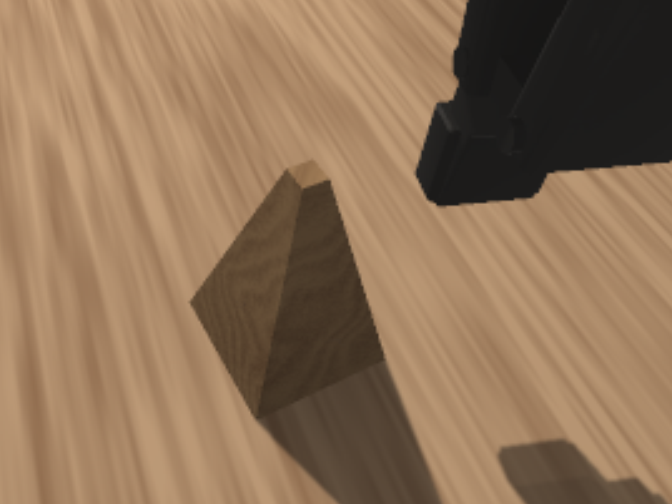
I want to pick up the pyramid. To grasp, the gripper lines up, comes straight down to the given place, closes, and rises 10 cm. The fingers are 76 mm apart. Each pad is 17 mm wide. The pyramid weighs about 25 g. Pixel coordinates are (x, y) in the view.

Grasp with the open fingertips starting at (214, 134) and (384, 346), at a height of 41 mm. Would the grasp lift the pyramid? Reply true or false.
true
